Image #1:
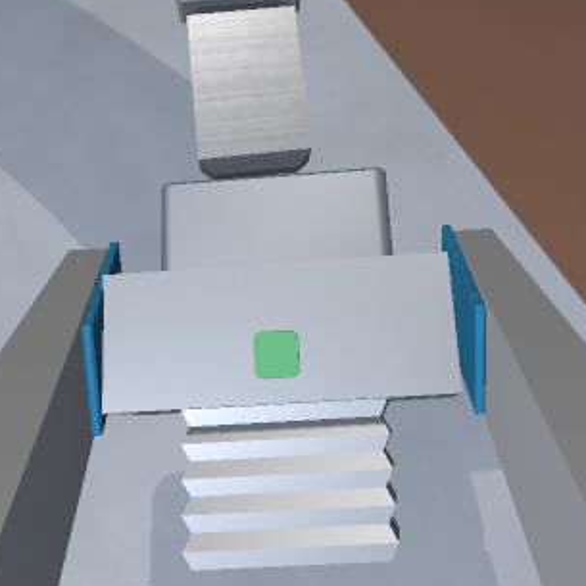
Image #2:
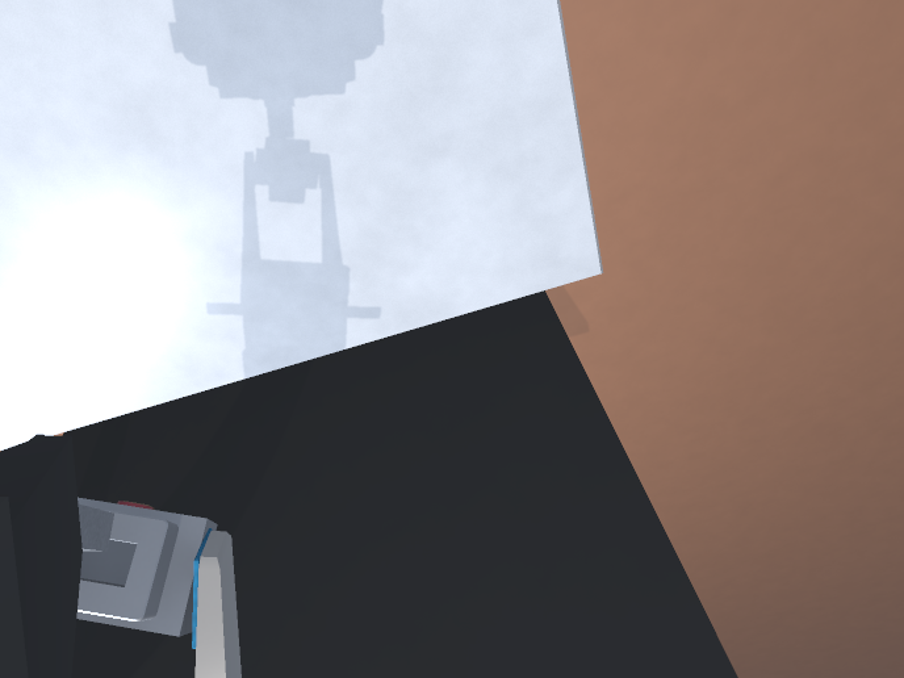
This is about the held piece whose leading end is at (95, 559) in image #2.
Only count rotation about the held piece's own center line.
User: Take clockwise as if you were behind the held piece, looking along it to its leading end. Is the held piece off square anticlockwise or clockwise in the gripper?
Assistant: anticlockwise
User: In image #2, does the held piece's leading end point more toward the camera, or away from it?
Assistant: toward
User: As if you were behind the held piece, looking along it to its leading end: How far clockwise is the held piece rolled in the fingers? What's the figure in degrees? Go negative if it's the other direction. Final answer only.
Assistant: -6
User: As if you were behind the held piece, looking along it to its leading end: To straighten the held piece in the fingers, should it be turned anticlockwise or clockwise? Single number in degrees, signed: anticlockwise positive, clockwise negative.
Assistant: -6
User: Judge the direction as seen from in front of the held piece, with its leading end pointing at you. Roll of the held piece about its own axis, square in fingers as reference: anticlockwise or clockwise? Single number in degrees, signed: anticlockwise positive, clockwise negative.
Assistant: -6
